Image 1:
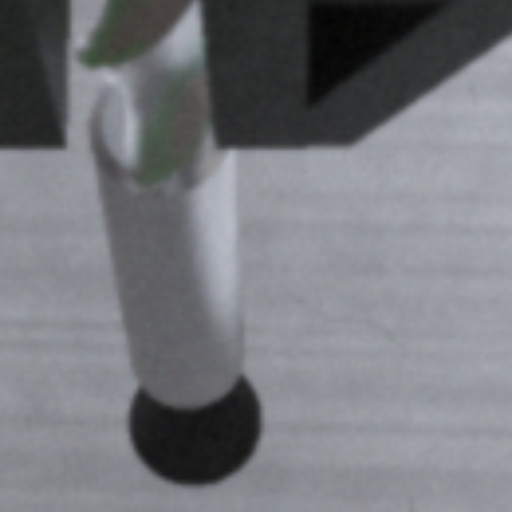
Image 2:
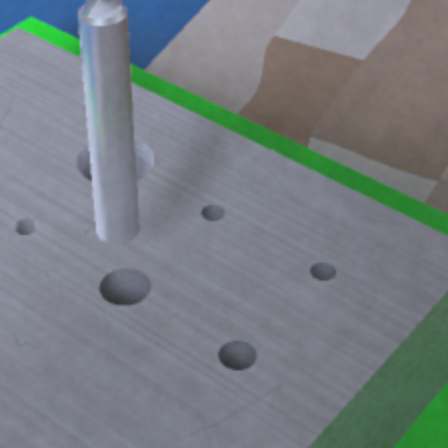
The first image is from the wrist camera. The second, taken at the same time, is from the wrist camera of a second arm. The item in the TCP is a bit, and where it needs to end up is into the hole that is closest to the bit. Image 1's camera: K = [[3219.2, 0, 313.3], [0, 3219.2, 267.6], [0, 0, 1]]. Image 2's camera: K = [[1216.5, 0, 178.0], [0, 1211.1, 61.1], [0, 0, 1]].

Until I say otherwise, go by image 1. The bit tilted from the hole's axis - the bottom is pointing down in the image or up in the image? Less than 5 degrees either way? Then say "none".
none
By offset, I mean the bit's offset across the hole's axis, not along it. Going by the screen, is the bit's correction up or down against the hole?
The correction is down on the screen.
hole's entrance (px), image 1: (195, 420)
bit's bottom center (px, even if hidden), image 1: (187, 355)
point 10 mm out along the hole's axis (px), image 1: (186, 364)
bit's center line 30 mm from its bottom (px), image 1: (160, 121)
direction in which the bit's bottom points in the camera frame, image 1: [-0.01, 0.29, 0.96]
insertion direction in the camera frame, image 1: [0.00, 0.28, 0.96]
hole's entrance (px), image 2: (125, 286)
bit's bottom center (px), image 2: (118, 232)
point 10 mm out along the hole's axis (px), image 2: (121, 223)
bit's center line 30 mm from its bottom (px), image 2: (102, 7)
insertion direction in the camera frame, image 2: [0.02, 0.82, 0.57]
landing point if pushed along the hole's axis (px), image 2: (121, 290)
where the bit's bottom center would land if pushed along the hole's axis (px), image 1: (195, 407)
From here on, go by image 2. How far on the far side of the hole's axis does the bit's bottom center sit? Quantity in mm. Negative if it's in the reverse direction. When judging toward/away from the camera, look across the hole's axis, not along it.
-0.5
